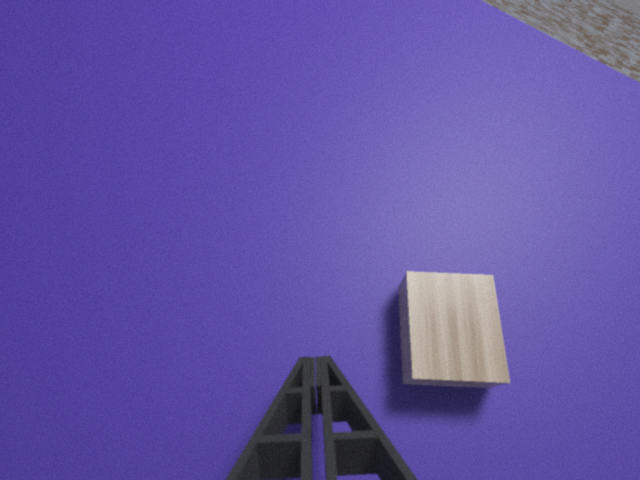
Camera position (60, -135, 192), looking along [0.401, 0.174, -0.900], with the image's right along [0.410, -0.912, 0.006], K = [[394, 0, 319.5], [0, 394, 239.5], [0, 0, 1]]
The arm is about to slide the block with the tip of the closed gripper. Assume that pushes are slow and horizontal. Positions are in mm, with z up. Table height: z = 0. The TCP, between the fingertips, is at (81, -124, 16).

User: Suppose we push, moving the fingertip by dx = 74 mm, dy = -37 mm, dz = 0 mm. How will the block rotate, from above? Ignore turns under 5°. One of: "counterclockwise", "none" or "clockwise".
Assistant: clockwise
